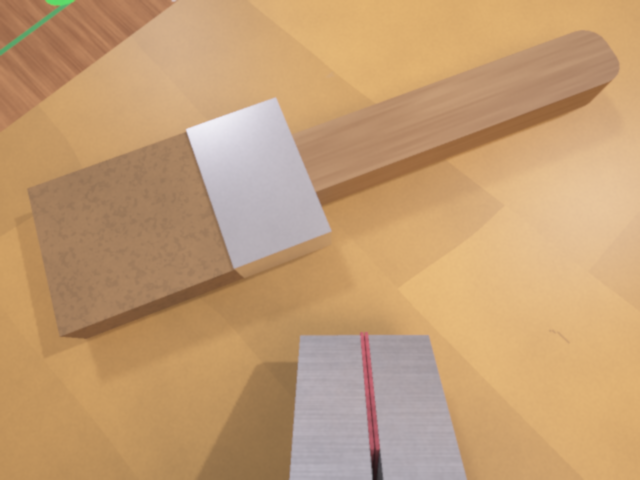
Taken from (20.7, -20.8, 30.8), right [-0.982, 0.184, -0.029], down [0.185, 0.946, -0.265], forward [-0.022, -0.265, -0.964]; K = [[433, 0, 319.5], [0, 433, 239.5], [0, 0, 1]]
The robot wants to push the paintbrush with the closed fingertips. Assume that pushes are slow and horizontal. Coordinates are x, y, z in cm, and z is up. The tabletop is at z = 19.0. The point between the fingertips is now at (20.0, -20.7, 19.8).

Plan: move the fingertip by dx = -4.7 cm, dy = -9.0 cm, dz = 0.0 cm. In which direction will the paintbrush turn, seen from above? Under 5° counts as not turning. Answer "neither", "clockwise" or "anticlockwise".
anticlockwise
